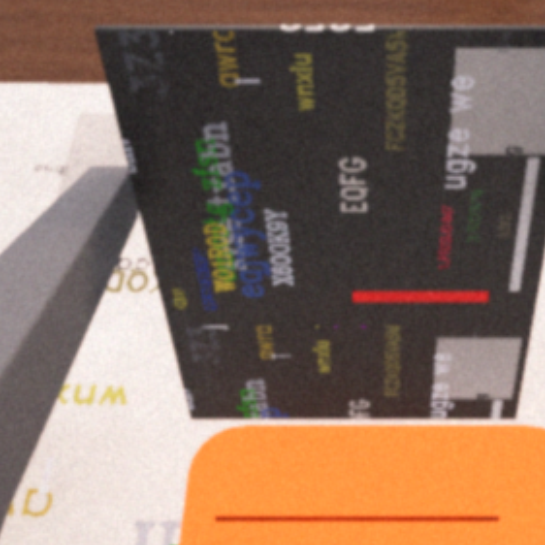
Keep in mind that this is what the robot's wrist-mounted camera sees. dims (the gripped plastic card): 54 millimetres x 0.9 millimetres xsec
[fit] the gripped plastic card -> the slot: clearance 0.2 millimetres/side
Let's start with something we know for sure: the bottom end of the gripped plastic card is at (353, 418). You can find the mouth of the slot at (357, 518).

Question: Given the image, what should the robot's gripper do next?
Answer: It's lined up and straight, so guide it straight in.
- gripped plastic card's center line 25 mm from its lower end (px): (350, 334)
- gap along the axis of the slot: 37.8 mm
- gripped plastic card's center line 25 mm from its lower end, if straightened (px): (350, 334)
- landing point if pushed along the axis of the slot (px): (357, 518)
